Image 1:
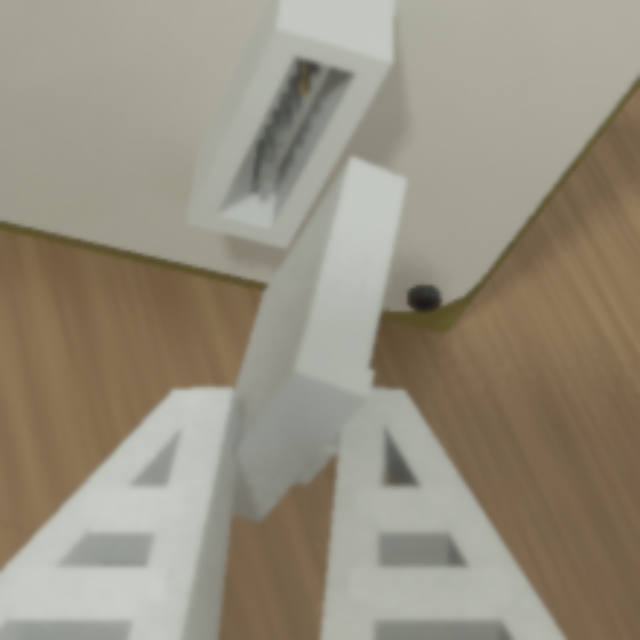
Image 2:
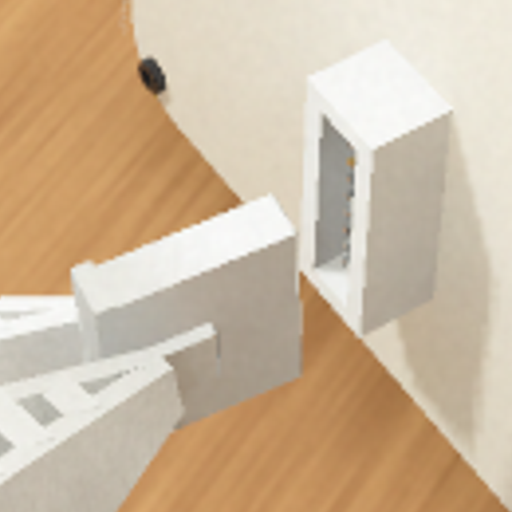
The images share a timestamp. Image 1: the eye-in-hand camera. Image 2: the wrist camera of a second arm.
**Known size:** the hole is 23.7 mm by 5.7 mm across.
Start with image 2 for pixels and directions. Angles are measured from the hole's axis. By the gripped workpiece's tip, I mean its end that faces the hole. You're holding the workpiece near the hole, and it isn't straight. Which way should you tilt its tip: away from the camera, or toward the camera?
away

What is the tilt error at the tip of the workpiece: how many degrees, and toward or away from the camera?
8° toward the camera
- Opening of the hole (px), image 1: [281, 148]

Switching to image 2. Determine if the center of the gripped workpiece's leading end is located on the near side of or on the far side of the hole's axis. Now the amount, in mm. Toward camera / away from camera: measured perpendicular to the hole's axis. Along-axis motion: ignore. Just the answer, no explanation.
Near side, 3 mm

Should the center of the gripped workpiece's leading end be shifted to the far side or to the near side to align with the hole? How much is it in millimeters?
Far side, 3 mm
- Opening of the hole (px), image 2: [334, 212]
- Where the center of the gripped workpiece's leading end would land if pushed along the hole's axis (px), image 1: [336, 161]
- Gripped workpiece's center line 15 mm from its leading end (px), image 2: [144, 347]
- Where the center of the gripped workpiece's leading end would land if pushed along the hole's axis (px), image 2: [366, 246]
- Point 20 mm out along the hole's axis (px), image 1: [259, 338]
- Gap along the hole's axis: 9 mm

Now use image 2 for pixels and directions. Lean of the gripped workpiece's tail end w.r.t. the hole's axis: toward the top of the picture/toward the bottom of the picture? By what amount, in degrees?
Up, 5°
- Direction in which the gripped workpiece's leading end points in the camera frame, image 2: [0.90, -0.36, 0.25]

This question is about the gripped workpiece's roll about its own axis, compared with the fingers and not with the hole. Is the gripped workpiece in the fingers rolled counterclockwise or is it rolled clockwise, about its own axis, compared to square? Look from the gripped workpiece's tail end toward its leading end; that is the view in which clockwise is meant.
Clockwise
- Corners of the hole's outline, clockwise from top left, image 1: [294, 54], [356, 73], [271, 229], [215, 215]
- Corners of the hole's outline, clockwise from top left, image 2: [321, 111], [356, 150], [346, 307], [313, 269]
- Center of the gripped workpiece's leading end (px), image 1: [331, 237]
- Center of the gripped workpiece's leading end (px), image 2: [289, 286]
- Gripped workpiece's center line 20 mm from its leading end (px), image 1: [275, 453]

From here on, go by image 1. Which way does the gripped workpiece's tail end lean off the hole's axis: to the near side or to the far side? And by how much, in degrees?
Far side, 1°

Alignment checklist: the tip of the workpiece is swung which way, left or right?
right

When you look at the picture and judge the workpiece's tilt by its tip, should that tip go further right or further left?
The tip should go further left.
